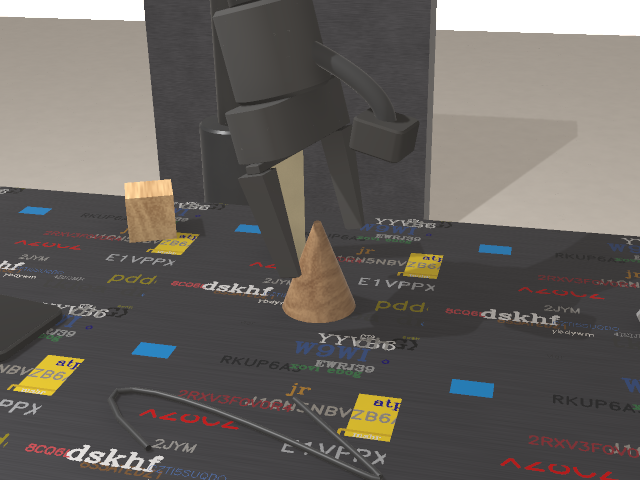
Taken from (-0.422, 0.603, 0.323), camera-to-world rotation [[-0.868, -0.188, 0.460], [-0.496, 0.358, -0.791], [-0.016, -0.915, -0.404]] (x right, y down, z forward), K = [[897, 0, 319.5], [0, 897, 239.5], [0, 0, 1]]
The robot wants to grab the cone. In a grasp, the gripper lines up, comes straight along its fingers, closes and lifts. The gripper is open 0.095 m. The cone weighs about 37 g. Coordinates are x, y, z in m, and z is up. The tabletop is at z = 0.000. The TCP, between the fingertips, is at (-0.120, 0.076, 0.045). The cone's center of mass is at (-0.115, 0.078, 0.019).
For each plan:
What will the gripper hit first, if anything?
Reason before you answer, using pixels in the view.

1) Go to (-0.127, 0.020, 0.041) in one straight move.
Path of the gripper's tip: (325, 251) to (367, 231)
Height above the table: 0.045 m to 0.041 m
After 0.034 m, a finger hits the cone at (312, 261).
Answer: The cone
